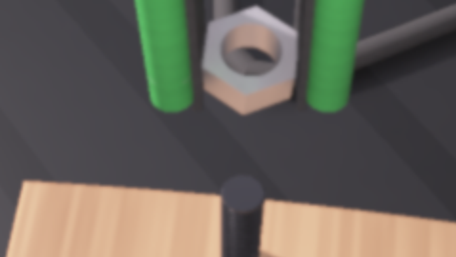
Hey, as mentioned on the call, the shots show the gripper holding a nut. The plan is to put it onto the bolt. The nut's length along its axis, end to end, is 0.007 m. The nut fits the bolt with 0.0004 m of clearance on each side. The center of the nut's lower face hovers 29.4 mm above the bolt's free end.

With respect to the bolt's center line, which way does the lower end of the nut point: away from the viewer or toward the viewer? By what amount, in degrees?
away, 11°
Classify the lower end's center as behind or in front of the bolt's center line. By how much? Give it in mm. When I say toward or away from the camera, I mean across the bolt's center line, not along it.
behind, 3.9 mm
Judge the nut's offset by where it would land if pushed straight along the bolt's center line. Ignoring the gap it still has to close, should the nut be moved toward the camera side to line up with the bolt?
Yes
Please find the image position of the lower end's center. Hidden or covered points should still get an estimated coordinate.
(248, 71)
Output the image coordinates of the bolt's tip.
(243, 193)
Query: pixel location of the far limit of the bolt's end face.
(243, 174)
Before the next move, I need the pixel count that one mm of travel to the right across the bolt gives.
5.8
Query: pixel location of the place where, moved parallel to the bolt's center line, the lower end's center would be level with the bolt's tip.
(243, 174)
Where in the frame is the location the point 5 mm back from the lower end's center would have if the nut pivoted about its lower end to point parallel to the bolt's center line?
(249, 50)
